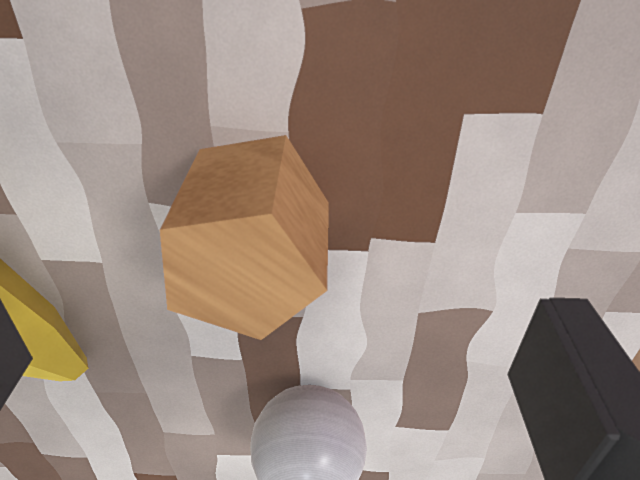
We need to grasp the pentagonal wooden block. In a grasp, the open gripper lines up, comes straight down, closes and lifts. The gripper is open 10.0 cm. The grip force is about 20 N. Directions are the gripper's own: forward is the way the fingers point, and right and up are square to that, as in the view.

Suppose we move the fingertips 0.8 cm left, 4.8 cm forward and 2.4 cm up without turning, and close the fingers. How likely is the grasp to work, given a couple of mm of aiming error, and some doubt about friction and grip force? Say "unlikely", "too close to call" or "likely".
unlikely
